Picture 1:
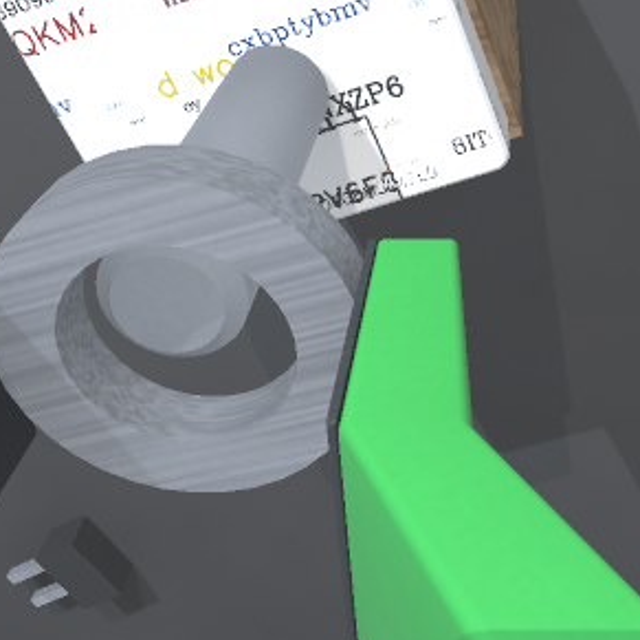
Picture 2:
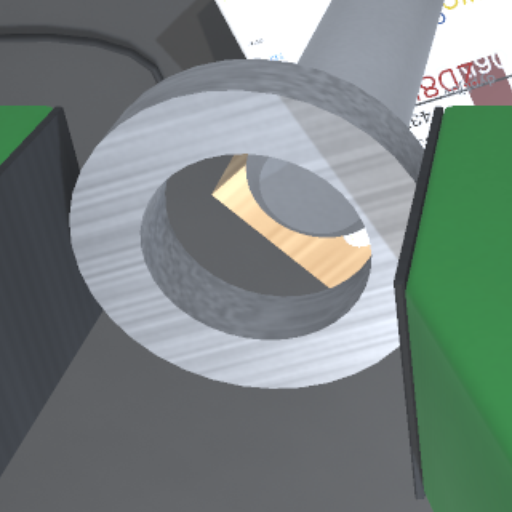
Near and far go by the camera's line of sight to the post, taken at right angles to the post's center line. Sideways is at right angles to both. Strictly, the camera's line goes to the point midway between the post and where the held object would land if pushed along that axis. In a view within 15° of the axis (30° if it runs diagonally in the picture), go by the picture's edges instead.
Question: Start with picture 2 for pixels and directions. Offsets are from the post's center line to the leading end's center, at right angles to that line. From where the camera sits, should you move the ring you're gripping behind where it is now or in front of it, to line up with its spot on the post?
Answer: In front
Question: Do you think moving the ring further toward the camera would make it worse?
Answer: No
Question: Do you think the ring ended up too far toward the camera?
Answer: No
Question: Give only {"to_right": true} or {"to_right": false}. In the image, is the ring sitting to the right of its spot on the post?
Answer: {"to_right": false}
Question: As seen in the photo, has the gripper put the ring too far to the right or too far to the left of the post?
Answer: It has put it too far to the left.
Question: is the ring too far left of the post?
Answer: yes
